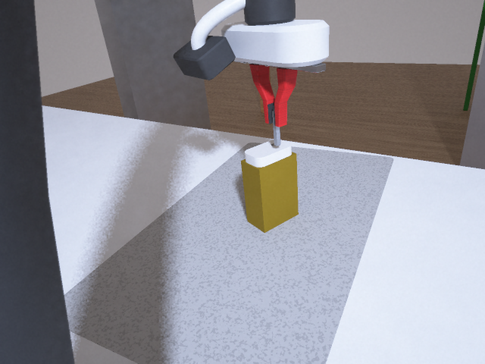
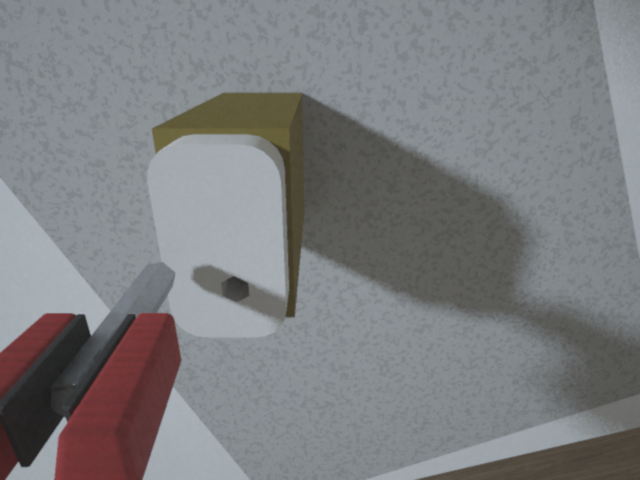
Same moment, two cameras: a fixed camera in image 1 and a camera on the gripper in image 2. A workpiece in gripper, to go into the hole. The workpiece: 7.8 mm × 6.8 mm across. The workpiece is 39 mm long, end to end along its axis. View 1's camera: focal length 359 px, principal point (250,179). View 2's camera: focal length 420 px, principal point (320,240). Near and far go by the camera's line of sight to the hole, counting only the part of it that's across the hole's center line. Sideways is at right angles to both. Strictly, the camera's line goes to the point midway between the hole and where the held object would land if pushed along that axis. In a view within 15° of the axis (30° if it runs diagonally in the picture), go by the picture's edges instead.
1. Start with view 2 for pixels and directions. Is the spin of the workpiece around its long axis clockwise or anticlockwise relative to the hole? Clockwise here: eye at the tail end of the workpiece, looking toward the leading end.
clockwise

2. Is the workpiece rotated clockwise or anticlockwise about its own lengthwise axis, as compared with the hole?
clockwise

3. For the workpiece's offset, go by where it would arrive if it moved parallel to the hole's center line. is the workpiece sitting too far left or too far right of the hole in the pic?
too far left

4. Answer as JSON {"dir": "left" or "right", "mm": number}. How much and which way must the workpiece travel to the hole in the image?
{"dir": "right", "mm": 17.7}
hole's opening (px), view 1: (274,144)
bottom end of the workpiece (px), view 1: (277,144)
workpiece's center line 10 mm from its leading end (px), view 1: (277,136)
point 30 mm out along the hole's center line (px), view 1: (272,119)
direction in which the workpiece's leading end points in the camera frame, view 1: [0.09, 0.88, 0.46]
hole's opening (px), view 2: (235,289)
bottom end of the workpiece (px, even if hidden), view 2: (160,274)
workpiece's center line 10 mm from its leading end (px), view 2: (144,297)
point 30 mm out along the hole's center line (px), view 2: (207,371)
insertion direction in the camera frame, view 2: [0.00, -0.42, 0.91]
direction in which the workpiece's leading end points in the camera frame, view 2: [0.00, -0.42, 0.91]
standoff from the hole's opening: 0.0067 m
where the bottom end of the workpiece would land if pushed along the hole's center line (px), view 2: (169,261)
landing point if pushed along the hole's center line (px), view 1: (277,150)
